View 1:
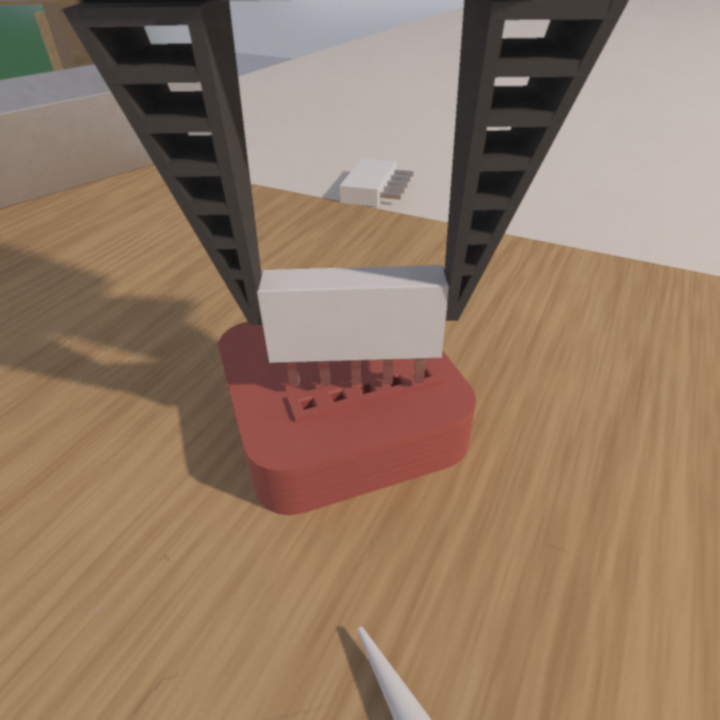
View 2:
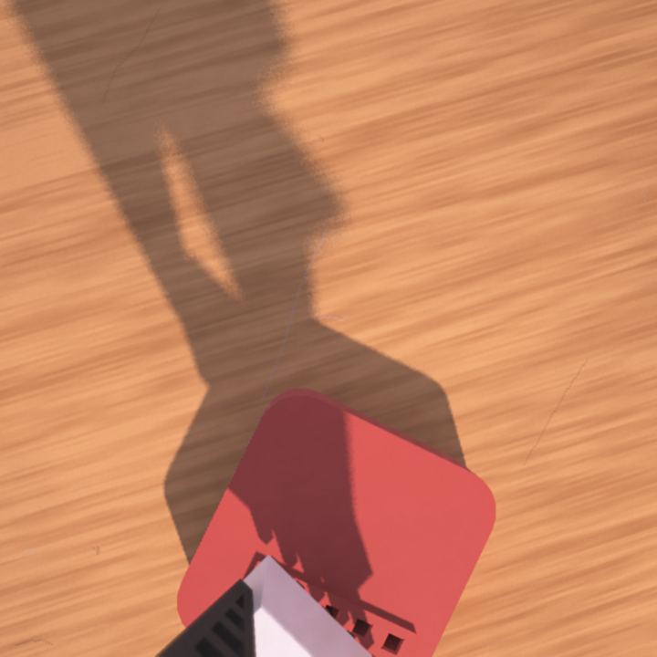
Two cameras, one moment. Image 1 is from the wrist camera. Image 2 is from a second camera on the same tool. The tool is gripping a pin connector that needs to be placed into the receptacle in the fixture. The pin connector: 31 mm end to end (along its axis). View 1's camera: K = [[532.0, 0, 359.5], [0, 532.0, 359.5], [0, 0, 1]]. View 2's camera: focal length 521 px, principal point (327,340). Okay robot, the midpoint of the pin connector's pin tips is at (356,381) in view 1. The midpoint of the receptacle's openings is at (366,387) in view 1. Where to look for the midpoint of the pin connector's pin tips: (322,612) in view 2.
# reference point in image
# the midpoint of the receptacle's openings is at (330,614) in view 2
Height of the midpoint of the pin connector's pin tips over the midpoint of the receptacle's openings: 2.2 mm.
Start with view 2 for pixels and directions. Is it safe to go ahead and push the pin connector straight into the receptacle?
No. Turn the pin connector 19° anticlockwise, as seen from its back end. Shift the pin connector 2 mm to the right and 2 mm away from the viewer. Then guide it straight in.
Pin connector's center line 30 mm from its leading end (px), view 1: (352,281)
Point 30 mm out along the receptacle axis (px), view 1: (365,289)
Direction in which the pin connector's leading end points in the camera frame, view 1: [0.02, 0.77, 0.64]
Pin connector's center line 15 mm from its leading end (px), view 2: (325,652)
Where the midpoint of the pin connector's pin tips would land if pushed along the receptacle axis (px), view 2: (321,607)
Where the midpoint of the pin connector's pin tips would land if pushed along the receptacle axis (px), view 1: (356,388)
